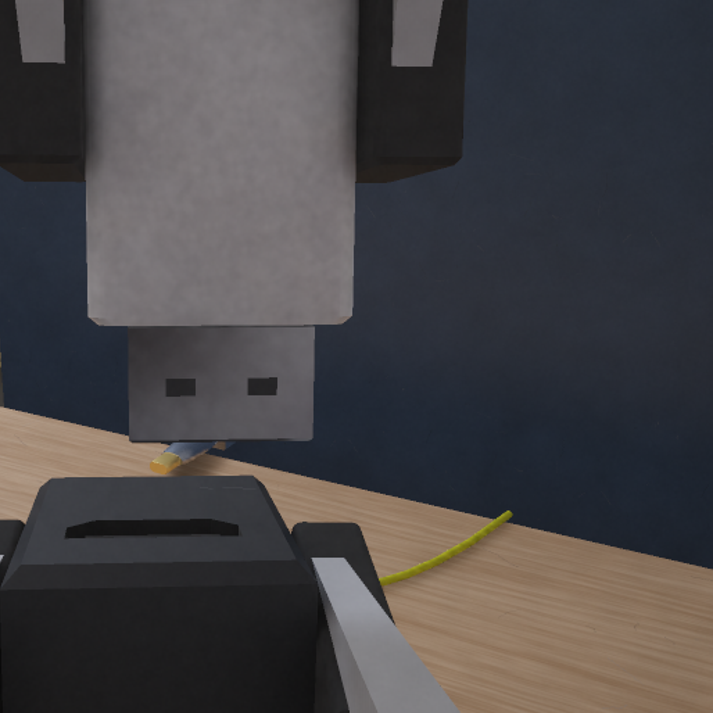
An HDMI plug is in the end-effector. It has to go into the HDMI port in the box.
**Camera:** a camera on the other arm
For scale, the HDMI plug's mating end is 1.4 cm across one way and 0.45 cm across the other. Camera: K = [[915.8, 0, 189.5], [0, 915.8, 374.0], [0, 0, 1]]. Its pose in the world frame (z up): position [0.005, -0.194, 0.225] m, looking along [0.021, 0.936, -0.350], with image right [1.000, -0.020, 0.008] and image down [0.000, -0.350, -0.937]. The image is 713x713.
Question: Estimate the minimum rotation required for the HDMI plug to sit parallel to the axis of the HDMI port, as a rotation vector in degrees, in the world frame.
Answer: [0, 0, 0]
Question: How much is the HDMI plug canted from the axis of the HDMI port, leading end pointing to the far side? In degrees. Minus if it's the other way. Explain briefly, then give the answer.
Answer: If it were straight, the HDMI plug would be seen about 78° from end-on
It's seen about 78° from end-on
Its back end leans 78 - 78 = 0°
=> 0
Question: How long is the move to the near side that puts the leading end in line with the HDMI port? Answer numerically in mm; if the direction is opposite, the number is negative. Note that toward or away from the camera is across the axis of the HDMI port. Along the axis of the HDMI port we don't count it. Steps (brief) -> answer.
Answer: Leading end at (218, 436), HDMI port at (153, 528)
Gap along the axis ≈ 8.3 mm
Pushed straight in, it lands at (218, 538)
Its miss has a component of 10.4 px to the near side
Scale that way ≈ 3.82 px/mm
Offset = 10.4 / 3.82 = 2.7 mm
=> -2.7
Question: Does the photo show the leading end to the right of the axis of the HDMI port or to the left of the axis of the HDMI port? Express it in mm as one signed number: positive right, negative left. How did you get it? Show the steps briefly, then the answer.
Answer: Leading end at (218, 436), HDMI port at (153, 528)
Gap along the axis ≈ 8.3 mm
Pushed straight in, it lands at (218, 538)
Its miss has a component of 64.8 px right
Scale that way ≈ 12.34 px/mm
Offset = 64.8 / 12.34 = 5.3 mm
=> +5.3
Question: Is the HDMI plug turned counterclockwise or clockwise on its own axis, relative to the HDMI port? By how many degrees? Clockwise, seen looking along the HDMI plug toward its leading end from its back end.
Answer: 0 degrees
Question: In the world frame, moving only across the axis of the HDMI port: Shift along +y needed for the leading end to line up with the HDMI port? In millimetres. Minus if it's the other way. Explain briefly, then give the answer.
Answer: Move right ≈ -5.3 mm, along [1.00, -0.02, 0.00]
Move to the far side ≈ 2.7 mm, along [0.02, 0.98, -0.22]
y: -5.3 × -0.02 + 2.7 × 0.98 = 2.8 mm
=> +2.8
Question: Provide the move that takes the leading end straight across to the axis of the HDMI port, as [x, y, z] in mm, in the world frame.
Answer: [-5.2, 2.7, -0.6]
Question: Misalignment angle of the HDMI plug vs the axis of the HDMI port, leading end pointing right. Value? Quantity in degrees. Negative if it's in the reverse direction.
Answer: 0
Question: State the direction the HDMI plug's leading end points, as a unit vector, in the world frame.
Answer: [0.00, -0.22, -0.98]
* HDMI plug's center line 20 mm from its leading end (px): (219, 176)
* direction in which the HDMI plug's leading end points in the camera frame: [0.00, 0.99, 0.13]
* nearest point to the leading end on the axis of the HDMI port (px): (153, 429)
